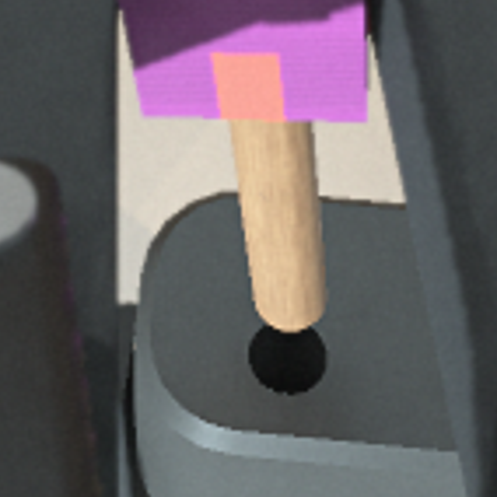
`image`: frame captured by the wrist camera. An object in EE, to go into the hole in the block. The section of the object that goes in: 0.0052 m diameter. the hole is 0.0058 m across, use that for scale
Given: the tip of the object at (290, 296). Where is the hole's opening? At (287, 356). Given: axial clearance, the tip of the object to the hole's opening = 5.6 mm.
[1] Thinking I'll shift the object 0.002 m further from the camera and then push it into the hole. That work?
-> Not yet. That move goes the wrong way. Swing the object's back end 6° to the right, pivoting on its leading end. Shift the object 0.002 m nearer to the camera. Then push it straight in.
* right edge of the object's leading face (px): (326, 300)
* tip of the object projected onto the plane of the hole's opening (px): (286, 331)
